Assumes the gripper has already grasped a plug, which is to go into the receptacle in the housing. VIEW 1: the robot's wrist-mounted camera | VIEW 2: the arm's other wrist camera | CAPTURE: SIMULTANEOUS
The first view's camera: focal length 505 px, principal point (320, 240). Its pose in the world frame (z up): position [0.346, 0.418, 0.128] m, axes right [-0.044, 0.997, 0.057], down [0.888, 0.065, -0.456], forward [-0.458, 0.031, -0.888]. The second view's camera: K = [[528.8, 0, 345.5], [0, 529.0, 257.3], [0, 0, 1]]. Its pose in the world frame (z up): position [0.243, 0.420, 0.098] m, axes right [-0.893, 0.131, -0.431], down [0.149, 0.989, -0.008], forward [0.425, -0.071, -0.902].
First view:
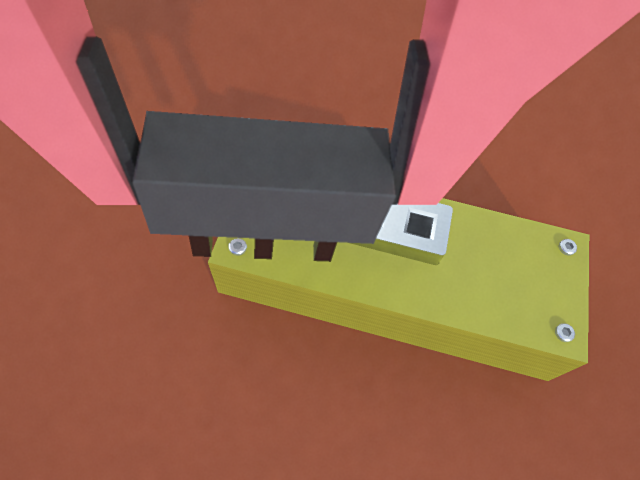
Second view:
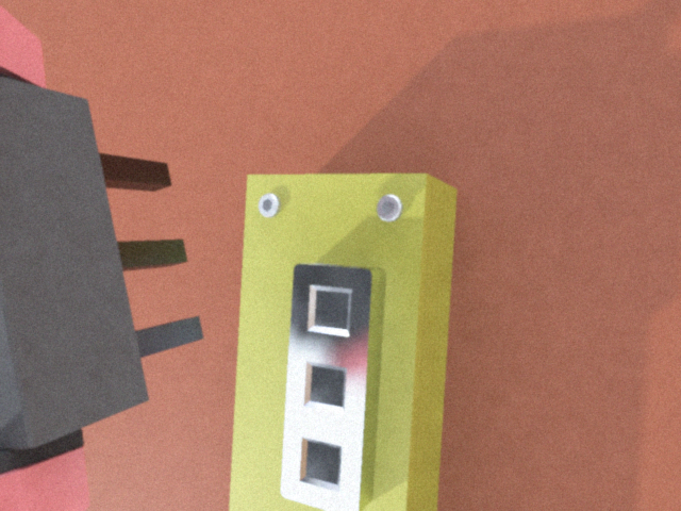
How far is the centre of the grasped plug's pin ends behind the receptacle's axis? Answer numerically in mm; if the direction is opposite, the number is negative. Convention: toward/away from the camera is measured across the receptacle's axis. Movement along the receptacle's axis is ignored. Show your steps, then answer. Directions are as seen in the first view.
The first view: leading end at (263, 251), receptacle at (371, 210)
The second view: leading end at (176, 252), receptacle at (324, 387)
Let g be the gap along the axis, d the offset away from the first view's camera, and s the offset to the right in the first view
s ≈ -22.4 mm
In the first view it looks -13.8 mm out along the axis: 0.53 g + 0.84 d + 0.15 s = -13.8
In the second view it looks 12.9 mm out along the axis: 0.51 g - 0.8 d + 0.33 s = 12.9
Solving: g = 10.2 mm, d = -18.9 mm
=> -18.9
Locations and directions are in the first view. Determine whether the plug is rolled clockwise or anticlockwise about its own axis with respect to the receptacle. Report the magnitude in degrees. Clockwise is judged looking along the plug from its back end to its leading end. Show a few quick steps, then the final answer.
Across its leading end, its midline runs from (193, 248) to (330, 253)
Matched to the receptacle, that would run from (198, 232) to (328, 270)
So it's rolled about 16° anticlockwise
=> anticlockwise, 16°
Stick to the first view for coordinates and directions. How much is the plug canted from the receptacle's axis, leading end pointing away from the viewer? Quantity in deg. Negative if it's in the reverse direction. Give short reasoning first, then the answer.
Leading end at (263, 251)
30 mm back along its center line: (269, 161)
If it were straight, that would be at (254, 163)
The difference has a component of 4.8 px away from the viewer
At about 5.51 px/mm, that's 4.8 / 5.51 = 0.9 mm
Its back end leans asin(0.9 / 30) = 2° that way, so its leading end points toward the viewer
=> -2
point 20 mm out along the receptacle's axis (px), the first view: (386, 160)
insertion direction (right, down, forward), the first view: [-0.06, 0.46, 0.89]
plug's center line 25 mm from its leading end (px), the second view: (21, 263)
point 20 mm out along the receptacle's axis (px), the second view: (247, 422)
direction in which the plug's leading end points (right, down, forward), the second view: [0.40, -0.06, 0.92]
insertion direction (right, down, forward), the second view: [0.43, 0.01, 0.90]
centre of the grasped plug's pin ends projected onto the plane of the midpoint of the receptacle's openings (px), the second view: (219, 253)
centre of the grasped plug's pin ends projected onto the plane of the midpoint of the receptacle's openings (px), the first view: (265, 271)
